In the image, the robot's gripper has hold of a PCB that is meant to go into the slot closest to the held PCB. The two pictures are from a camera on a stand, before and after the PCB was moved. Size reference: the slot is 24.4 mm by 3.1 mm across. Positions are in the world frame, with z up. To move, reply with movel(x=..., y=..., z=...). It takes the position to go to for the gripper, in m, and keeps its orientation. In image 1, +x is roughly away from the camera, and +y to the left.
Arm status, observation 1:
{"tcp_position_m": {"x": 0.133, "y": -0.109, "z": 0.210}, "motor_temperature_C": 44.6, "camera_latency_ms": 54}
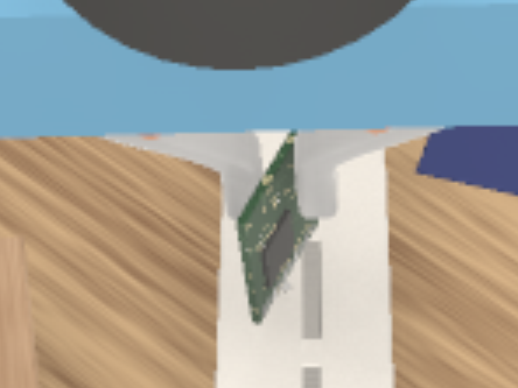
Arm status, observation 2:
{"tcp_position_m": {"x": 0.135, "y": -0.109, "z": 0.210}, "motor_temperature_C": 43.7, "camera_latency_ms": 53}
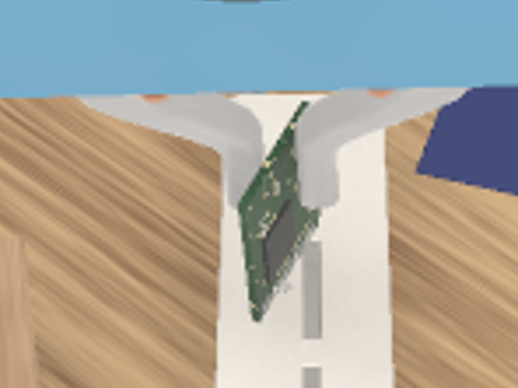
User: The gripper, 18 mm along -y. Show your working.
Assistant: Now at {"x": 0.135, "y": -0.109, "z": 0.210}
Move by {"x": 0.000, "y": -0.018, "z": 0.000}
x: 0.135 + 0.000 = 0.135
y: -0.109 - 0.018 = -0.127
z: 0.210 + 0.000 = 0.210
So: movel(x=0.135, y=-0.127, z=0.210)
